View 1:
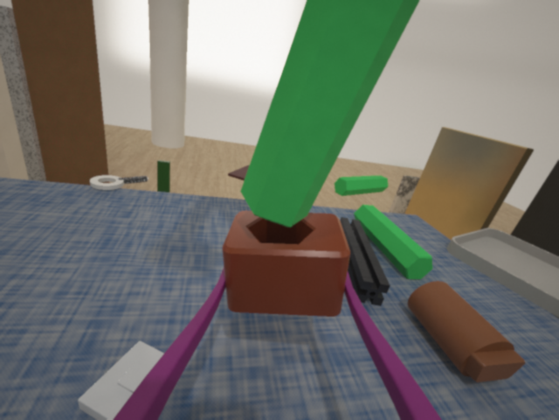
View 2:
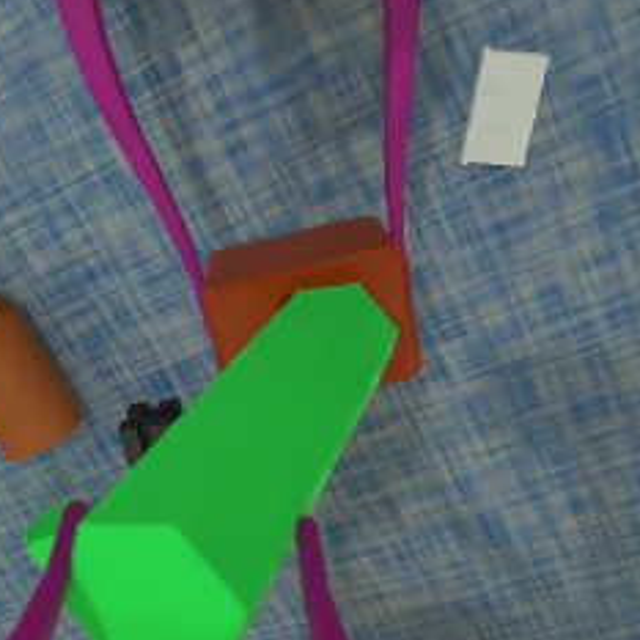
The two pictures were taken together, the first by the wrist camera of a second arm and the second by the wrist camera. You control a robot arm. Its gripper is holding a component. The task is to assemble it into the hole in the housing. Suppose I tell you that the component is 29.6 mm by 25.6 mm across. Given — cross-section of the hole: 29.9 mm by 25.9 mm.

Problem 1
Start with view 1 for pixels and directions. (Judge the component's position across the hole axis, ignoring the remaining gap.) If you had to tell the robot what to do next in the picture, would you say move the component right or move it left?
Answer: I'd say move it right.
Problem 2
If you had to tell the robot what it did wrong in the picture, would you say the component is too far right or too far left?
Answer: I'd say it's too far left.
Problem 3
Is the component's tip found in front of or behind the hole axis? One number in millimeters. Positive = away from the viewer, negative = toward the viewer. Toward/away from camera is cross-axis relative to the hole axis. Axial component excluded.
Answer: -5.1
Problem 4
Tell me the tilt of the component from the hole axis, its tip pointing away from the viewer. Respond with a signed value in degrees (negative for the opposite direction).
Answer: 6
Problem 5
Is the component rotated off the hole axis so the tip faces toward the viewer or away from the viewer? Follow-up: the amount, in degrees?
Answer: 6° away
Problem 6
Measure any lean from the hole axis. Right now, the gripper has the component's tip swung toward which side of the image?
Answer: Left
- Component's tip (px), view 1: [273, 206]
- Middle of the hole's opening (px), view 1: [280, 227]
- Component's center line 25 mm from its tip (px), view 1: [296, 151]
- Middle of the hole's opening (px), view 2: [325, 337]
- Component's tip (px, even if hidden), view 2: [339, 335]
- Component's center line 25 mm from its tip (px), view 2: [311, 375]
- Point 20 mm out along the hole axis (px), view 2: [334, 369]
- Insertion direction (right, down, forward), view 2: [0.04, -0.40, 0.91]
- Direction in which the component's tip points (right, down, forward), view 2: [0.40, -0.37, 0.84]
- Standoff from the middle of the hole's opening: 12.7 mm
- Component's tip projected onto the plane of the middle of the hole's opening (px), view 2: [333, 316]
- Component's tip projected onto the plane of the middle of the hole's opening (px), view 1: [273, 232]
